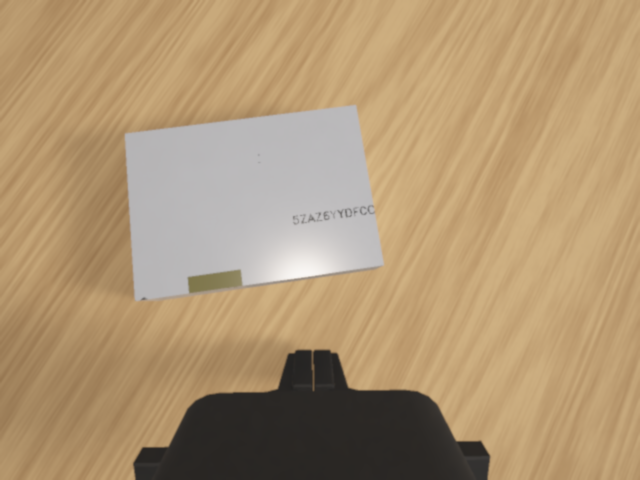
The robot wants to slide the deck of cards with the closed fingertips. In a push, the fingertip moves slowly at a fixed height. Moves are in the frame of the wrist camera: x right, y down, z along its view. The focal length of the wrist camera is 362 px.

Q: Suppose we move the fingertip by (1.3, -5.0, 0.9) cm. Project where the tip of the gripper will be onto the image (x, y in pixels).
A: (345, 232)

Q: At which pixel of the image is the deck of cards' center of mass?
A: (255, 204)

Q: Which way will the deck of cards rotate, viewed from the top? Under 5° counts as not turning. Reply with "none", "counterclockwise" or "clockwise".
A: counterclockwise

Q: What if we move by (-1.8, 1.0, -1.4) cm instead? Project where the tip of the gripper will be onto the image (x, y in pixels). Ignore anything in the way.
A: (257, 411)
